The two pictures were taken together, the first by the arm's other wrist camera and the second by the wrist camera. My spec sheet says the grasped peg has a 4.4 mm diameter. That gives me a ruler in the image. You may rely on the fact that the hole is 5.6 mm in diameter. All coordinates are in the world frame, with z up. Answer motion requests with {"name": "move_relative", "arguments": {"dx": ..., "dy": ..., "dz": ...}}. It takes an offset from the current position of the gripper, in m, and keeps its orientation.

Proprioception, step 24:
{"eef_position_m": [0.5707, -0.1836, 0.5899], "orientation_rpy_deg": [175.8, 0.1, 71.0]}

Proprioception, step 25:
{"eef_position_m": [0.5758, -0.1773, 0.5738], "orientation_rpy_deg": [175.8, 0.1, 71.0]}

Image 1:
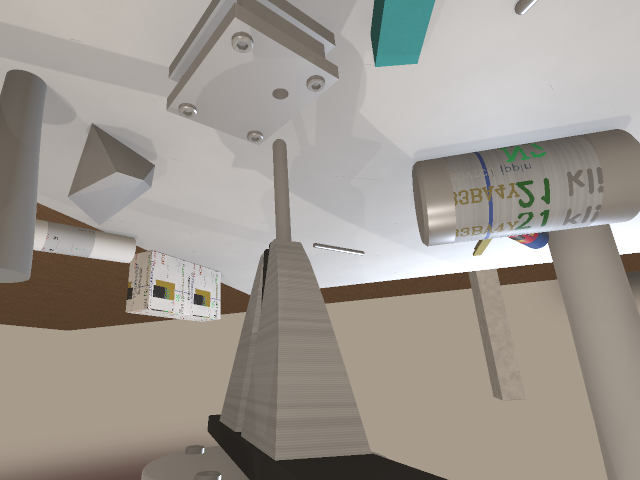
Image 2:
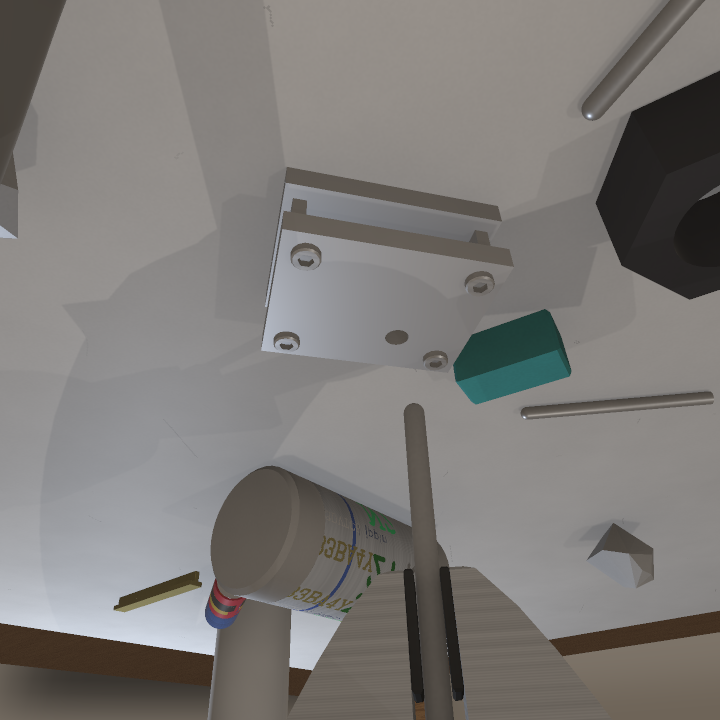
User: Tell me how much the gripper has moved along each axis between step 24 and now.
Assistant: [0.0051, 0.0063, -0.0161]
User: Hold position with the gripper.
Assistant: {"name": "move_relative", "arguments": {"dx": 0.0000, "dy": 0.0000, "dz": 0.0000}}
